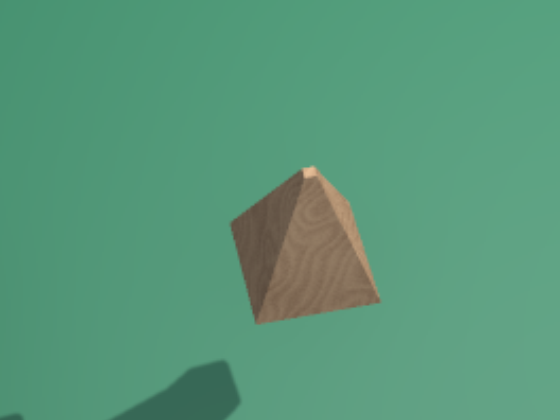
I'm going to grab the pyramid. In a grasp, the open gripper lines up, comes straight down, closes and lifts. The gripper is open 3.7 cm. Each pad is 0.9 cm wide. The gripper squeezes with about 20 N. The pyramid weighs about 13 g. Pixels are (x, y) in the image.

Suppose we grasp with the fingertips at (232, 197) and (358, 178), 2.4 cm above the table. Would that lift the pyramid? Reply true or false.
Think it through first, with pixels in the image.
Way in: clear.
The fingers overlap it by 1.1 cm from their tips.
Width at the pads: 1.7 cm
Once gripped, the pads press on it about 20° from head-on.
Weight: about 13 g
Center of mass: (305, 238), 0.7 cm horizontally from the middle of where it's gripped
The pads can hold that.
Answer: true
